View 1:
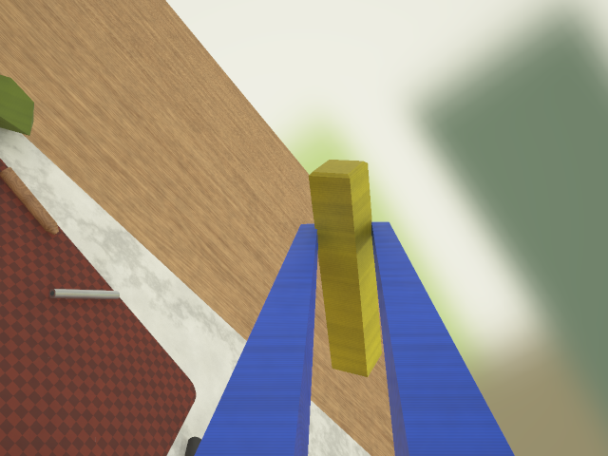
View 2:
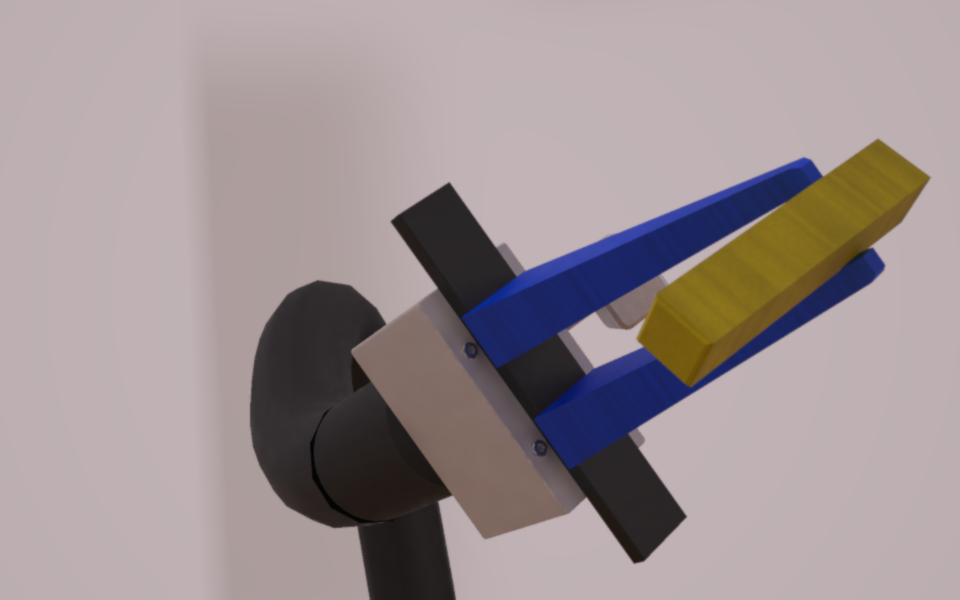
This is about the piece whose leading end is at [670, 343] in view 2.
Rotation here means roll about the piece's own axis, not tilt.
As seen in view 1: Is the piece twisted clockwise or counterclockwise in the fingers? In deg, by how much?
25.2 degrees clockwise
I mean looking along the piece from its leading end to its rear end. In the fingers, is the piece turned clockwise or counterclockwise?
Counterclockwise
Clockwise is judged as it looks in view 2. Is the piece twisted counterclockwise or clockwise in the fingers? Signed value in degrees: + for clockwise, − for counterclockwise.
-25.2
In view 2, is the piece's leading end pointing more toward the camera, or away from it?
Toward
